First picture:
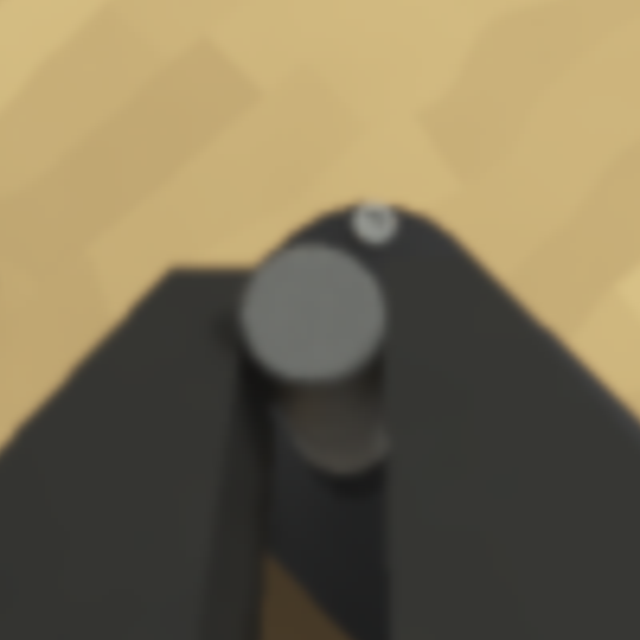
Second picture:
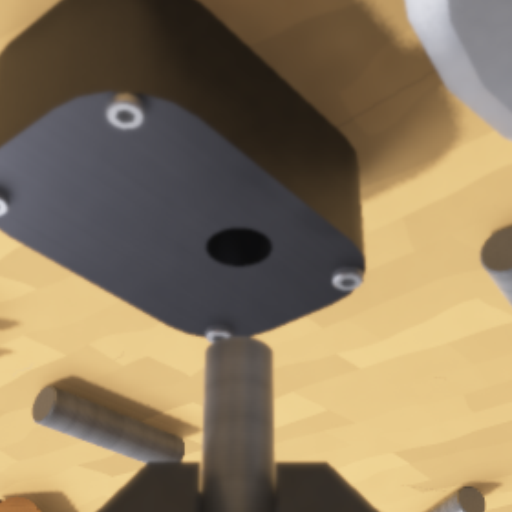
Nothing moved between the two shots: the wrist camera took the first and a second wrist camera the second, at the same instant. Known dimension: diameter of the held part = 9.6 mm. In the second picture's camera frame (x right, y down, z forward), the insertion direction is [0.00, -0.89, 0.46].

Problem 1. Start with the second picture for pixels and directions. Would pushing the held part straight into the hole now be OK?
Yes. It's lined up and straight, so guide it straight in.
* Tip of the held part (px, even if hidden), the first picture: (343, 422)
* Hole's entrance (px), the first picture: (353, 451)
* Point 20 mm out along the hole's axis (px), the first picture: (342, 419)
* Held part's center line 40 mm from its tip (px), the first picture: (311, 320)
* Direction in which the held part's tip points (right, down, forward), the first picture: [-0.08, 0.43, 0.90]
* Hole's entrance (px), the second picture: (239, 247)
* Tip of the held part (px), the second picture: (239, 351)
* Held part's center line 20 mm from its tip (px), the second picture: (238, 486)
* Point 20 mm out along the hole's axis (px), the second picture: (238, 366)
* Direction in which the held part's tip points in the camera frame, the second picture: [0.01, -0.89, 0.46]
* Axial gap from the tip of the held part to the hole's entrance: 18 mm
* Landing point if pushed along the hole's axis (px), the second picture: (239, 248)
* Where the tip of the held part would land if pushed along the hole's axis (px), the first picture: (353, 450)
